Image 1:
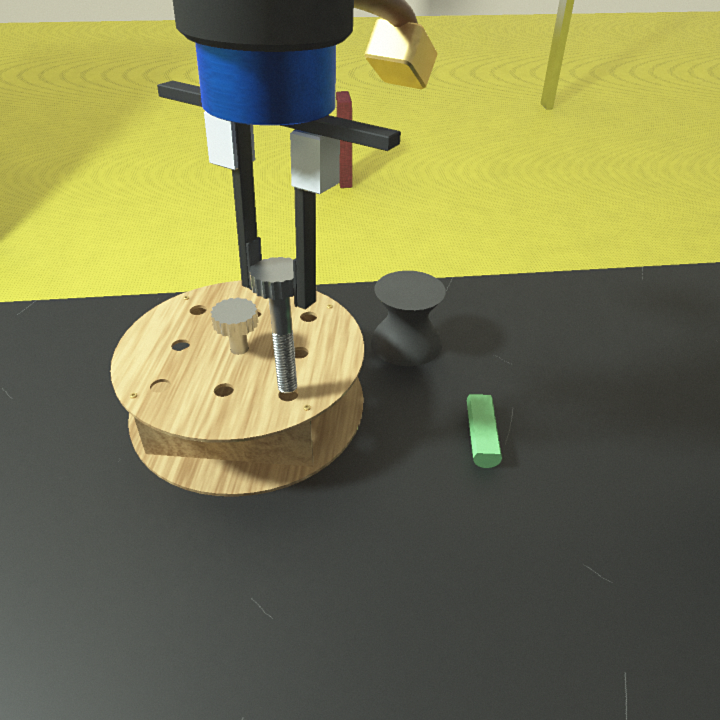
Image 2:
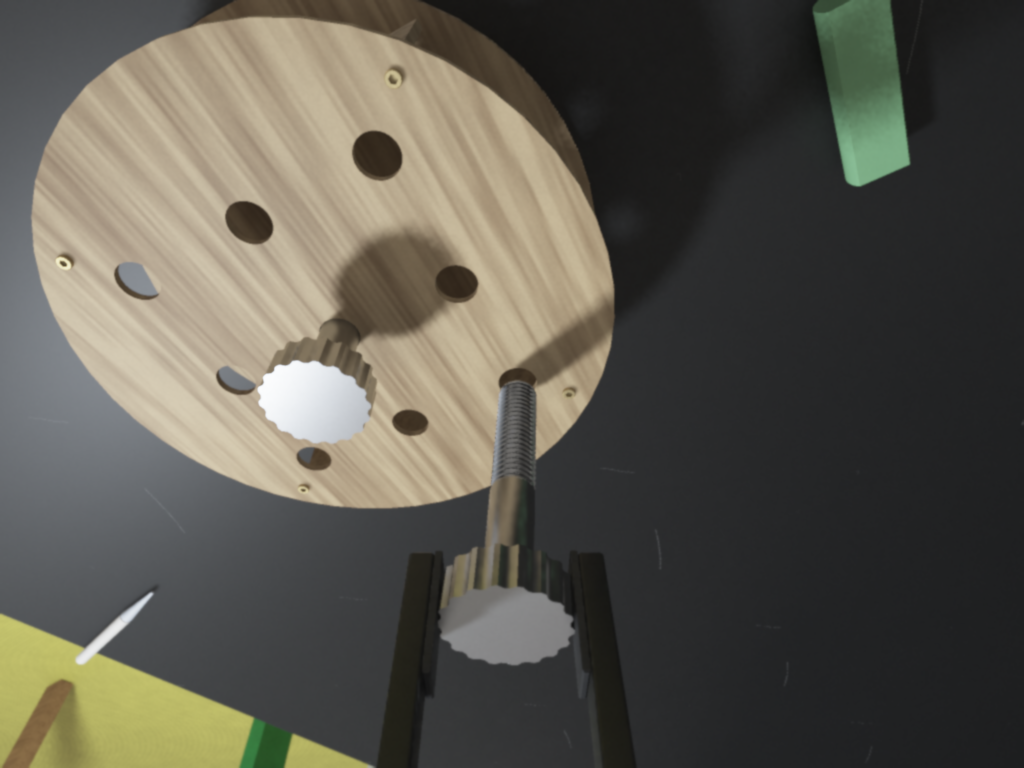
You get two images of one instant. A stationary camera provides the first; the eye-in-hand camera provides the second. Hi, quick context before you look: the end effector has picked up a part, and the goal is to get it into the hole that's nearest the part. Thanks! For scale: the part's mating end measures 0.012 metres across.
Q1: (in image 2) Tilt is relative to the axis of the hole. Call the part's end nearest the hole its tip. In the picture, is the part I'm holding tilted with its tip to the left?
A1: No
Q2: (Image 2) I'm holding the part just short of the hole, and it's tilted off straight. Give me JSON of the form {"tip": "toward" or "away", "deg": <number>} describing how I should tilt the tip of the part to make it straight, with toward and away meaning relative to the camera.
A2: {"tip": "toward", "deg": 3}
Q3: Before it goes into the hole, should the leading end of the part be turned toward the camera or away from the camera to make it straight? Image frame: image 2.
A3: toward
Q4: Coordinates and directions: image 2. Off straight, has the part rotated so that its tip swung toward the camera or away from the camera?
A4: Away from the camera
